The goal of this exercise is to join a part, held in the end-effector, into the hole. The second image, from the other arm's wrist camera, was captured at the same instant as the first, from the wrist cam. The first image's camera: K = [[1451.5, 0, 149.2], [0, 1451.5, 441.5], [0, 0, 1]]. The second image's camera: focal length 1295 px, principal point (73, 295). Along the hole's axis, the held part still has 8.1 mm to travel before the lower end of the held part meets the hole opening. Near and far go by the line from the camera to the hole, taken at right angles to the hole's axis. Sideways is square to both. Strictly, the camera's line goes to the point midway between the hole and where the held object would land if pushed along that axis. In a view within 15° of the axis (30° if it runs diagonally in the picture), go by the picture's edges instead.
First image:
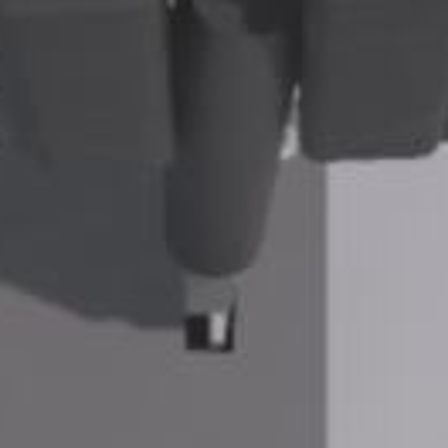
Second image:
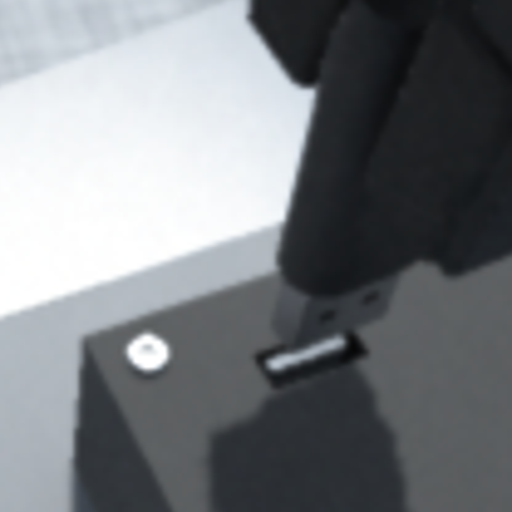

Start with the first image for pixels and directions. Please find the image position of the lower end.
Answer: (205, 258)

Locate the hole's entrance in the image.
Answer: (210, 294)

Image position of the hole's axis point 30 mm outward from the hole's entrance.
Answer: (230, 152)

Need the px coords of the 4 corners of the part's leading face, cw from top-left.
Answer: (181, 203), (227, 203), (230, 315), (183, 315)

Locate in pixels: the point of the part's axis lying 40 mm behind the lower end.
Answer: (236, 14)

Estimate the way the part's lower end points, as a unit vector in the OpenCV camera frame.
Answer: [-0.02, 0.31, 0.95]

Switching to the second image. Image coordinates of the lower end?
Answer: (327, 321)

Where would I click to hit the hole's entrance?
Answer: (311, 355)

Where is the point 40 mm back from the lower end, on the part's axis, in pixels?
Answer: (415, 48)

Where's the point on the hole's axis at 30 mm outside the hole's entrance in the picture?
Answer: (371, 181)

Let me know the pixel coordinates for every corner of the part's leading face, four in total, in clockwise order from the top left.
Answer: (268, 325), (362, 287), (385, 317), (290, 357)

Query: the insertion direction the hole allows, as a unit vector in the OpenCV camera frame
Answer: [-0.04, 0.58, 0.81]

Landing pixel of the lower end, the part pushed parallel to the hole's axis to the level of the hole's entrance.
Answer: (313, 362)

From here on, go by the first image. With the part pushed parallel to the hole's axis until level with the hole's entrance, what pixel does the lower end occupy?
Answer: (201, 291)

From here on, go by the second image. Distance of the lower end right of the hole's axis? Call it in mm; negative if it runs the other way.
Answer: 0

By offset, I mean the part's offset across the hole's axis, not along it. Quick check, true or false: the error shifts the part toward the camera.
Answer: True

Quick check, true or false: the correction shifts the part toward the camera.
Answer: False

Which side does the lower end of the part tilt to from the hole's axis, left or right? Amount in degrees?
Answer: right, 1 degree

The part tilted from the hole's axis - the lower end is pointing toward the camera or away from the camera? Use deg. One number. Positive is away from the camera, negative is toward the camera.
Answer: 1
